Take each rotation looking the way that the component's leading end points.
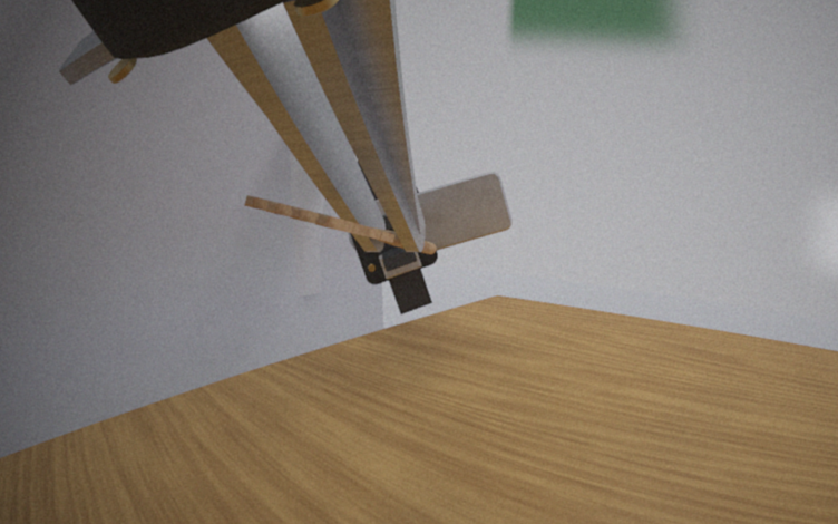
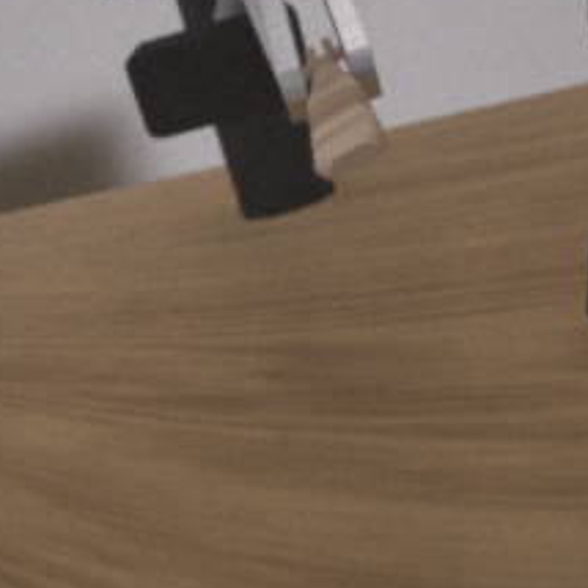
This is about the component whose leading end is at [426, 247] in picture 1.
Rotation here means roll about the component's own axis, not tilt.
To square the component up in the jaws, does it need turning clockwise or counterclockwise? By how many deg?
counterclockwise, 15 degrees
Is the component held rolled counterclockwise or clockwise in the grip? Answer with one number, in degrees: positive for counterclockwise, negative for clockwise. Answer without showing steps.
-15
